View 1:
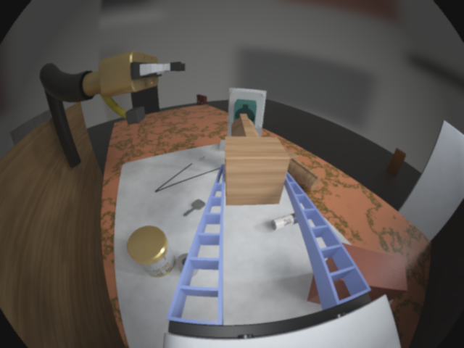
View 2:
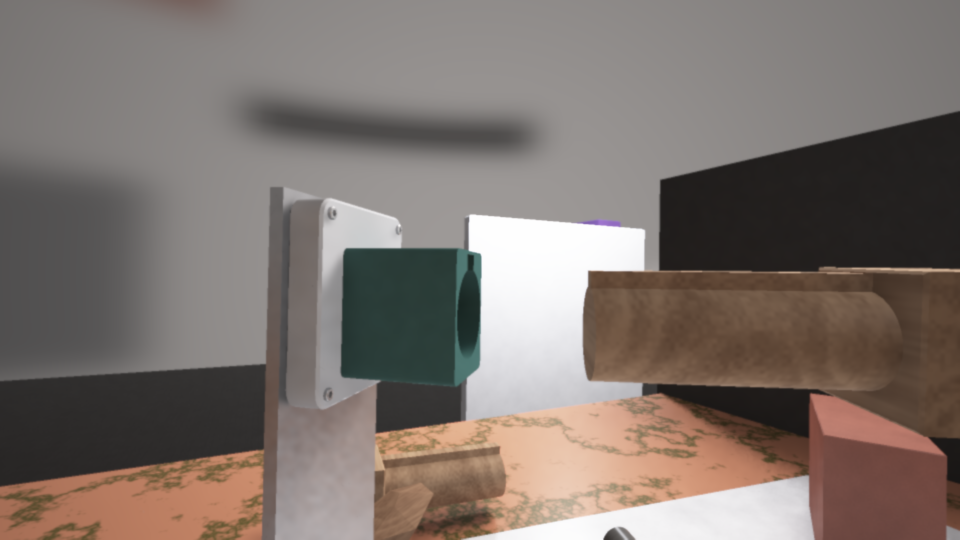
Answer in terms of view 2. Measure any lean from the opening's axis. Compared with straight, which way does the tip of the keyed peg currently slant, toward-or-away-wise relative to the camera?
Toward the camera
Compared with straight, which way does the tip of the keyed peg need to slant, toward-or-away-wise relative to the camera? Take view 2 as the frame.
Away from the camera
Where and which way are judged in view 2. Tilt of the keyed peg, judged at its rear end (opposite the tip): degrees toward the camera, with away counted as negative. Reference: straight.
-7.9°
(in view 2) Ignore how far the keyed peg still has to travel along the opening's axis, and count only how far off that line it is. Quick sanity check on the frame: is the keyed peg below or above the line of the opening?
Below
